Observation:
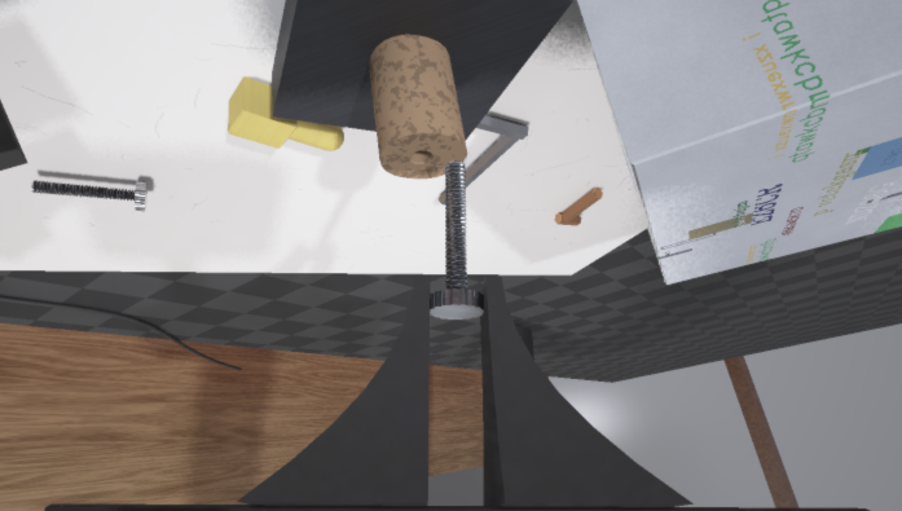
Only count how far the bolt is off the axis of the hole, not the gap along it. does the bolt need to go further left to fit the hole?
yes

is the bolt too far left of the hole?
no

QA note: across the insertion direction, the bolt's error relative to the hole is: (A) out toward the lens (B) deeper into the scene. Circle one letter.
A

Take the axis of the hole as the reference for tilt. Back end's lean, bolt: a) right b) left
b
